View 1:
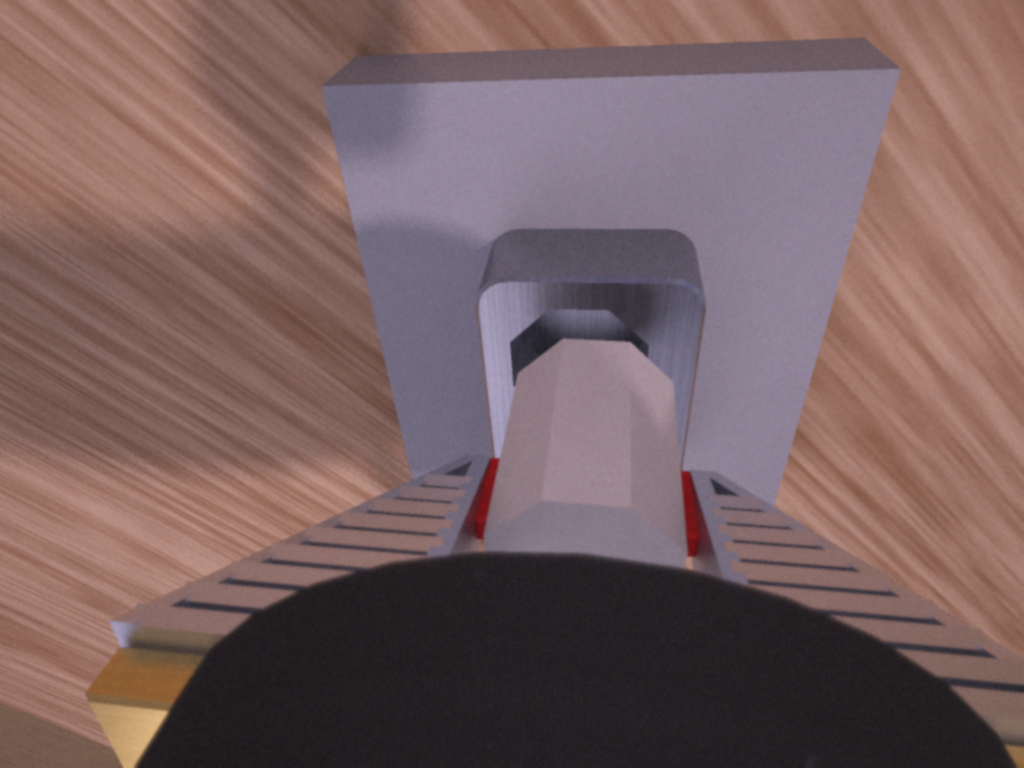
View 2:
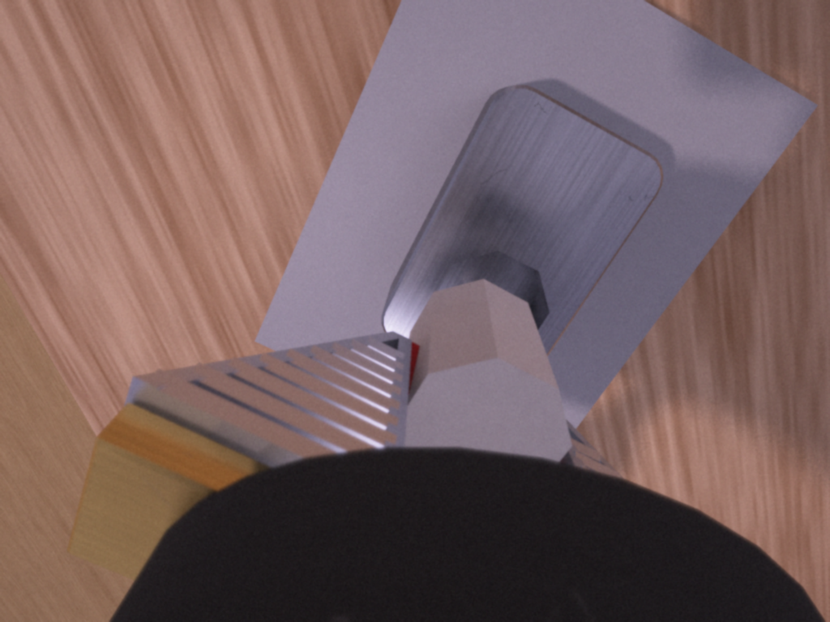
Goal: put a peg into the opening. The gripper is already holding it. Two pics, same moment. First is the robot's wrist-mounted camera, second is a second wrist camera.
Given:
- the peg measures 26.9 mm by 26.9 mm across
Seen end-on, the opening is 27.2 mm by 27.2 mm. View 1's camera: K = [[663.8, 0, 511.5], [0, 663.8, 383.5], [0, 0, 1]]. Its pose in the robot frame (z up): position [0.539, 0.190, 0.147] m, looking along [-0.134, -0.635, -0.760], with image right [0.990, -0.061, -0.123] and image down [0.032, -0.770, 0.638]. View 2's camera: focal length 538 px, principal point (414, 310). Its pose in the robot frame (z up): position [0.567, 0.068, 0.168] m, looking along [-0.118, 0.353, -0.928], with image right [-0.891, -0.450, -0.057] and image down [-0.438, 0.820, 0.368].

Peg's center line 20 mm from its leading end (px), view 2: (478, 385)

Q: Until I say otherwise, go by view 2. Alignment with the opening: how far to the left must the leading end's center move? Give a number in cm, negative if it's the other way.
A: -0.50

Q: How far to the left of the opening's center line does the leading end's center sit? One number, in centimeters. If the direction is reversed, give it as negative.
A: 0.50
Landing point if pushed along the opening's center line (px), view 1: (595, 351)

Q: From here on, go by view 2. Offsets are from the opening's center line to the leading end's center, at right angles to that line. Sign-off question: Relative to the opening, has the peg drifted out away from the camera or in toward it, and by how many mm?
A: Out away from the camera, 1.1 mm

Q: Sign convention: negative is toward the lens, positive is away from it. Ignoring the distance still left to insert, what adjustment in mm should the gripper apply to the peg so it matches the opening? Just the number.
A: -1.1
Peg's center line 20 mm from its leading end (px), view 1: (587, 483)
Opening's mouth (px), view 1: (578, 366)
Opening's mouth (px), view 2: (490, 307)
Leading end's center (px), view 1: (593, 401)
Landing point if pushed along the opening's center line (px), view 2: (471, 314)

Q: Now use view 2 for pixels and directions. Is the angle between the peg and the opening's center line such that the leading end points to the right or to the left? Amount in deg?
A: 0°

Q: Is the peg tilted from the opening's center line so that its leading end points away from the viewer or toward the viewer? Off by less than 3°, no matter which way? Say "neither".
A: neither

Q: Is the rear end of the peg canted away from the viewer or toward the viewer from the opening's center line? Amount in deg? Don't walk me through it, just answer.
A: 1° away
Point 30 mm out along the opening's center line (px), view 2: (501, 362)
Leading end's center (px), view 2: (473, 339)
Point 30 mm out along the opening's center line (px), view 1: (569, 477)
